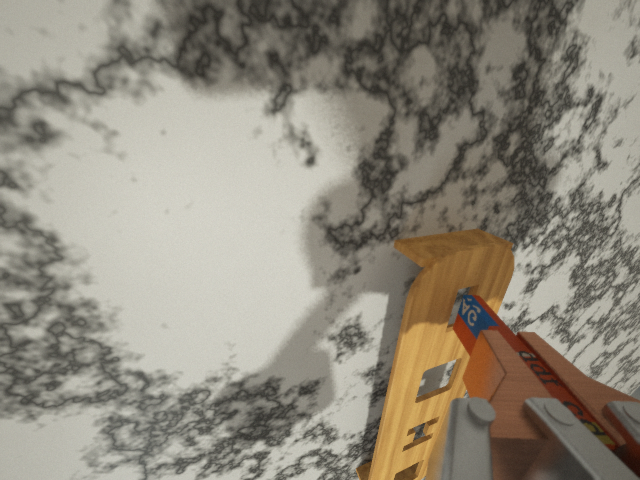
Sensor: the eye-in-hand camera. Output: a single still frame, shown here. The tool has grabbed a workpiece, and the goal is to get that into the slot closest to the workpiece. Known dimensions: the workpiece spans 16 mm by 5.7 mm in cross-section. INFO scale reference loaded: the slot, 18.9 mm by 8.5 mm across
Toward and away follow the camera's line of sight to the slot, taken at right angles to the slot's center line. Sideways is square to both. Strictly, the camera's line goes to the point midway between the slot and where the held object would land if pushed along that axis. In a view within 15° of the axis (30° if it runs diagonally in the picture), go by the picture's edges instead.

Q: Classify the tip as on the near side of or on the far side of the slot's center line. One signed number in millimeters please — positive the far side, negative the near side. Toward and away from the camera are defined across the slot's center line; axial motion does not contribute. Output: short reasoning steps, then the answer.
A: Tip at (464, 311), slot at (461, 309)
Gap along the axis ≈ 2.7 mm
Pushed straight in, it lands at (458, 307)
Its miss has a component of 3.7 px to the near side
Scale that way ≈ 1.41 px/mm
Offset = 3.7 / 1.41 = 2.6 mm
=> -2.6
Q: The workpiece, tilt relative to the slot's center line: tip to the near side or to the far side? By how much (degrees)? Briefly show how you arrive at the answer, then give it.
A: If it were straight, the workpiece would be seen about 63° from end-on
It's seen about 47° from end-on
Its back end leans 63 - 47 = 16° to the near side, so its tip points to the far side
=> 16° to the far side
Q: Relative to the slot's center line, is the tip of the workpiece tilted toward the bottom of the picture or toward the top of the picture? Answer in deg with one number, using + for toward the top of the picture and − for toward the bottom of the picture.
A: 13
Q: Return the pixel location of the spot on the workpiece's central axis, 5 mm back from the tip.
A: (471, 321)
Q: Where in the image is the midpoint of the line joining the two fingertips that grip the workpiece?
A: (496, 356)
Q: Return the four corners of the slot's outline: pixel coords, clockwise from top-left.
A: (459, 291), (476, 287), (463, 325), (447, 330)
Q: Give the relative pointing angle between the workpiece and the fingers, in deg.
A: 0
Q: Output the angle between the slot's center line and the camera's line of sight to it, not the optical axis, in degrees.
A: 63
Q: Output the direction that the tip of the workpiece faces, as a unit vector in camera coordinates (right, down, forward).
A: [0.02, -0.40, 0.92]
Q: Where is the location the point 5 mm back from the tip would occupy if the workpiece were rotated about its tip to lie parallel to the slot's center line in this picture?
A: (476, 320)
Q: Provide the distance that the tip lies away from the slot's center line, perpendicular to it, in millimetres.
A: 2.6
